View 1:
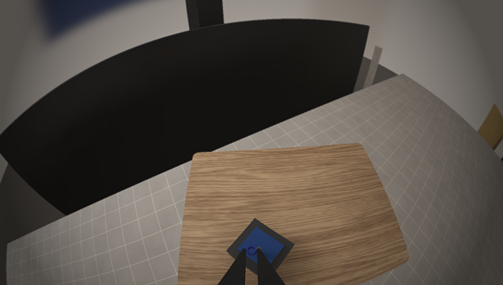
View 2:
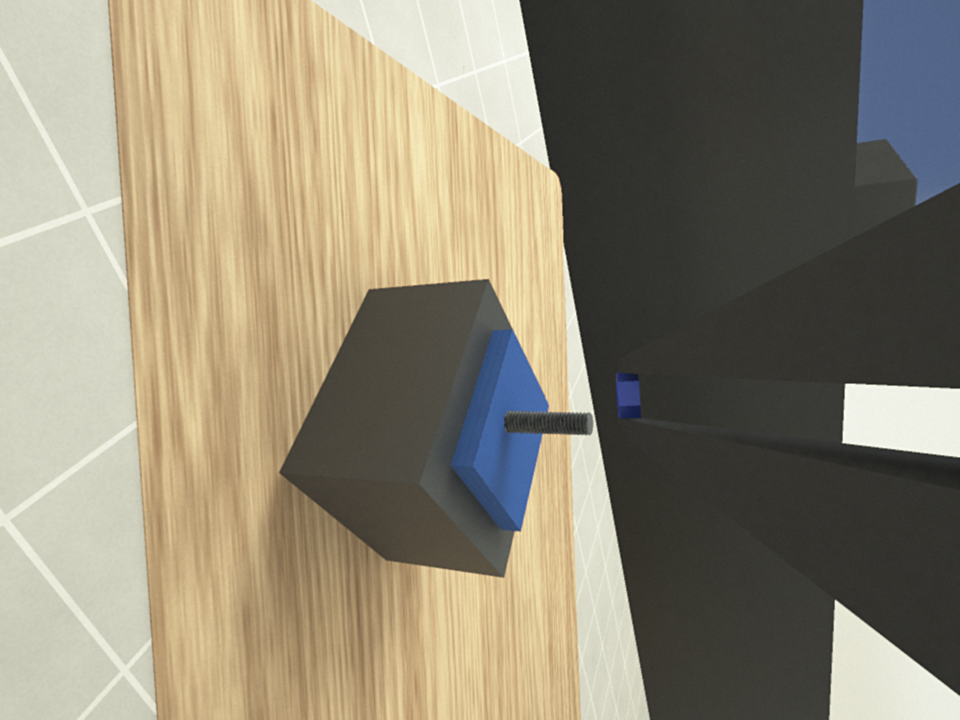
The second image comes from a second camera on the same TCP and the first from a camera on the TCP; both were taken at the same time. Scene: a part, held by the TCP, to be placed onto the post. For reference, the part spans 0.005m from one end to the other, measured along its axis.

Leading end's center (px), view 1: (251, 251)
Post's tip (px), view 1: (258, 249)
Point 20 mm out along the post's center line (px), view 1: (258, 245)
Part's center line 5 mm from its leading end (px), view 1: (251, 249)
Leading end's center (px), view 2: (617, 395)
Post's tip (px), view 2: (590, 423)
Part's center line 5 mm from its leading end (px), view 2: (639, 394)
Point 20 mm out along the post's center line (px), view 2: (674, 426)
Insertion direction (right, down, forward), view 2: [-0.90, 0.02, 0.43]
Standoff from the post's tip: 7.7 mm
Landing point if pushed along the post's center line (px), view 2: (586, 395)
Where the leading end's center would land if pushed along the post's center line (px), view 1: (251, 252)

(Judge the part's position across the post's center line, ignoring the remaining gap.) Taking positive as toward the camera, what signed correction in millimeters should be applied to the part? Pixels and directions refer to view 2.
-4.1 mm

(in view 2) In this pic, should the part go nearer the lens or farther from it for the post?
Farther

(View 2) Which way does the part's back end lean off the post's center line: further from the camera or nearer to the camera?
Further

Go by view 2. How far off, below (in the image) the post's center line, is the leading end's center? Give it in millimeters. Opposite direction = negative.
-6.9

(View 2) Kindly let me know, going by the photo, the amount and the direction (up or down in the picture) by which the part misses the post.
Up, 6.9 mm

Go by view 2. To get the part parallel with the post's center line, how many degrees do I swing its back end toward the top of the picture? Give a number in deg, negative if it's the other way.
-3
